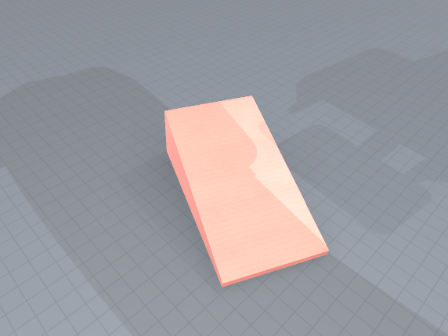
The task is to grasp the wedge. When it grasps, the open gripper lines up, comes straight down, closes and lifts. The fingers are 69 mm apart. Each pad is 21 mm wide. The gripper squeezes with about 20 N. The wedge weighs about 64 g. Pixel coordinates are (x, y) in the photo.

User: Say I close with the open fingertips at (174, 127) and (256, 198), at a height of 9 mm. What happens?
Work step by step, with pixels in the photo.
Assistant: Way in: a finger hits the wedge at (272, 185).
Answer: A finger hits the wedge on the way in.
